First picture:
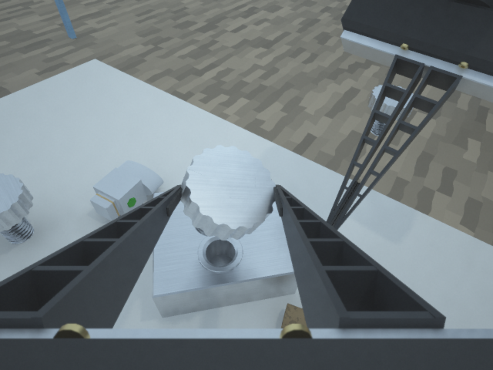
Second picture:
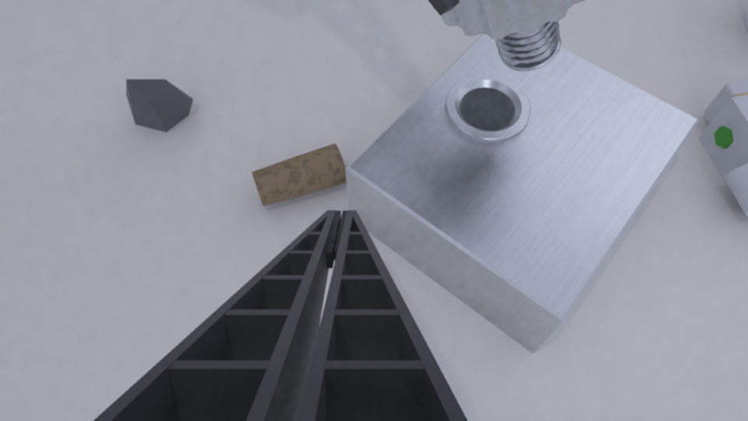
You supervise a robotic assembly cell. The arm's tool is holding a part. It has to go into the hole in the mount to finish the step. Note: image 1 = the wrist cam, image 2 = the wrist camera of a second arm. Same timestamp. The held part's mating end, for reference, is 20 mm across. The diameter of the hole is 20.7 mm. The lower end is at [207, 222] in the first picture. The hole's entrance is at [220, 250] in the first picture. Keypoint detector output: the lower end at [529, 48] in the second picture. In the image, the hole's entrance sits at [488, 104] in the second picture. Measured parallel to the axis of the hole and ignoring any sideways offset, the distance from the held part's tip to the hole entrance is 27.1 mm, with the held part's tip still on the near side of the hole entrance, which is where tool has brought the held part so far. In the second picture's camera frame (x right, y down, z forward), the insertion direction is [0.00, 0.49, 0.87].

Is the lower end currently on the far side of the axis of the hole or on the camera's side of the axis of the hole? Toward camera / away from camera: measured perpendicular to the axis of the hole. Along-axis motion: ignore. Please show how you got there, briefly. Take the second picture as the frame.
The second picture: lower end at [529, 48], hole at [488, 104]
The first picture: lower end at [207, 222], hole at [220, 250]
Let g be the gap along the axis, d the offset away from the second picture's camera, and s the offset to the right in the second picture
s ≈ 8.1 mm
In the second picture it looks 20.7 mm out along the axis: 0.66 g + 0.75 d - 0.02 s = 20.7
In the first picture it looks 18.2 mm out along the axis: 0.49 g - 0.38 d + 0.78 s = 18.2
Solving: g = 27.2 mm, d = 3.8 mm
=> Far side

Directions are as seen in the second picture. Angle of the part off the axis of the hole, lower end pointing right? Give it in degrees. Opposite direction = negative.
+19

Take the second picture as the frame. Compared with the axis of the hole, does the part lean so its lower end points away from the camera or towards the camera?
Away
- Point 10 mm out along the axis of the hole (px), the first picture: [219, 243]
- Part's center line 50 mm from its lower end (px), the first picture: [233, 184]
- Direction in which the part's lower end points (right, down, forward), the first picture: [-0.36, 0.48, 0.80]
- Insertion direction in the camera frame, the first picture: [-0.04, 0.67, 0.74]
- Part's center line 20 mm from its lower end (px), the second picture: [520, 5]
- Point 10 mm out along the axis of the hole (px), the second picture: [493, 86]
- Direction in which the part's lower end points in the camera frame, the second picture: [0.37, 0.39, 0.84]
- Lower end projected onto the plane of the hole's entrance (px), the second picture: [511, 102]
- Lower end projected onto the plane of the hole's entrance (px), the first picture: [209, 244]

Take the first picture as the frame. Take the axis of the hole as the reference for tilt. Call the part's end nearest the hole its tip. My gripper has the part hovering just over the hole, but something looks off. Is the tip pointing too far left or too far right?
Too far left.

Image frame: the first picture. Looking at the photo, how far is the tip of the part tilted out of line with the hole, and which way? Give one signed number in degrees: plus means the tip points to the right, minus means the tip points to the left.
-17°
